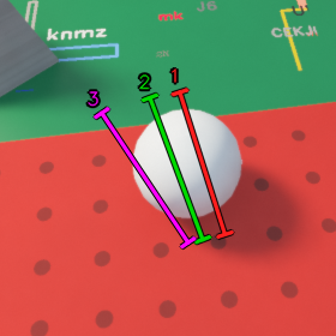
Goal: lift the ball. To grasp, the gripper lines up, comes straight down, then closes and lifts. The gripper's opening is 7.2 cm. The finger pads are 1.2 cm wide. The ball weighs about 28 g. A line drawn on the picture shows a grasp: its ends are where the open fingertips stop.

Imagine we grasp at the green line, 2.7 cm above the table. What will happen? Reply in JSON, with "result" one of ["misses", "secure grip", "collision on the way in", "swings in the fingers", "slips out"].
{"result": "secure grip"}
